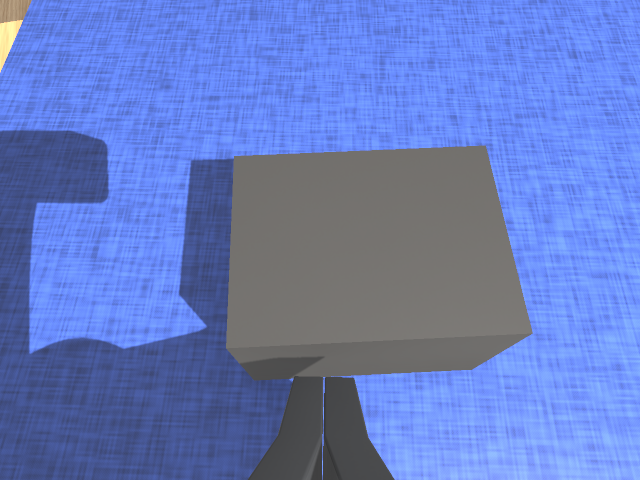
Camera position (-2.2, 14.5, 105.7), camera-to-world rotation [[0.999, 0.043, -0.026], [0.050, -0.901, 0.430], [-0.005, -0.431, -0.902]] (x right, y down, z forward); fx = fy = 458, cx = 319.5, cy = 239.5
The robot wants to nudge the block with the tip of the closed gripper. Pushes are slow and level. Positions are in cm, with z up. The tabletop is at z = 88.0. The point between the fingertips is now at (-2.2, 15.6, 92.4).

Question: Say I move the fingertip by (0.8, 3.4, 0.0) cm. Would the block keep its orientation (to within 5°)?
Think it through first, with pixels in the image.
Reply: The push goes from (323, 412) to (354, 296).
In the image, it goes mostly up.
The center of mass is at (362, 271). Projected to the push's height, it's at (366, 252).
The push's line passes through the center of mass.
Pushing up, through the center of mass, slides it with almost no turn.
Answer: Yes.
